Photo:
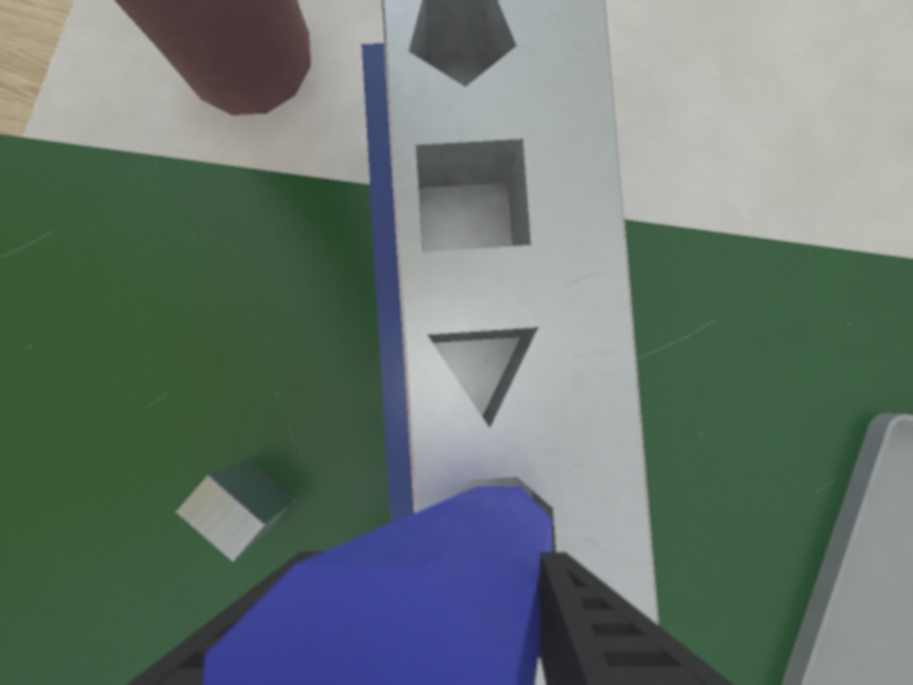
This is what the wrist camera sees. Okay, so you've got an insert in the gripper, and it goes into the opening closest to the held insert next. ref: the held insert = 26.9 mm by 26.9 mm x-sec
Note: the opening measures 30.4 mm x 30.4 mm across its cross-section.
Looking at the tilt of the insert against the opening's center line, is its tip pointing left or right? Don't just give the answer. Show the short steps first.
Tip at (498, 539)
50 mm back along its center line: (472, 575)
If it were straight, that would be at (524, 601)
The difference has a component of 51.2 px left
At about 5.39 px/mm, that's 51.2 / 5.39 = 9.5 mm
Its tail end leans asin(9.5 / 50) = 11° that way, so its tip points right
Answer: Right
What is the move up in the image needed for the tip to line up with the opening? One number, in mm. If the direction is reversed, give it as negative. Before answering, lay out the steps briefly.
Tip at (498, 539), opening at (497, 536)
Gap along the axis ≈ 3.2 mm
Pushed straight in, it lands at (497, 536)
Its miss has a component of 0.0 px down in the image
Scale that way ≈ 3.87 px/mm
Offset = 0.0 / 3.87 = 0.0 mm
Answer: 0.0
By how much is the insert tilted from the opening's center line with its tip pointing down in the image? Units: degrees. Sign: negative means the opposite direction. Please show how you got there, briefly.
Tip at (498, 539)
50 mm back along its center line: (472, 575)
If it were straight, that would be at (524, 601)
The difference has a component of 24.5 px up in the image
At about 5.52 px/mm, that's 24.5 / 5.52 = 4.4 mm
Its tail end leans asin(4.4 / 50) = 5° that way, so its tip points down in the image
Answer: 5
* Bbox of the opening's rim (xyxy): [438, 477, 556, 596]
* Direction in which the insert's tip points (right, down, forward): [0.16, 0.15, 0.98]
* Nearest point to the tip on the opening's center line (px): (498, 539)
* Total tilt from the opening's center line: 12°
